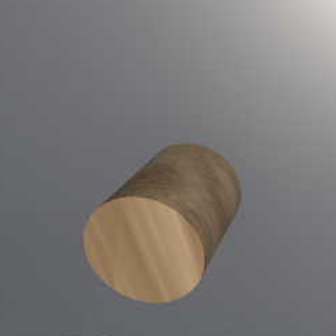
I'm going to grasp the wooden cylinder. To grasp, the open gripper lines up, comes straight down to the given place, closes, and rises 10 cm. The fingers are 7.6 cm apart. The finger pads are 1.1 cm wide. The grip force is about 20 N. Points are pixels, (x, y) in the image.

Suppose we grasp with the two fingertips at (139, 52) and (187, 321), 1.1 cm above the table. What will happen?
It's held firmly, and lifts cleanly.
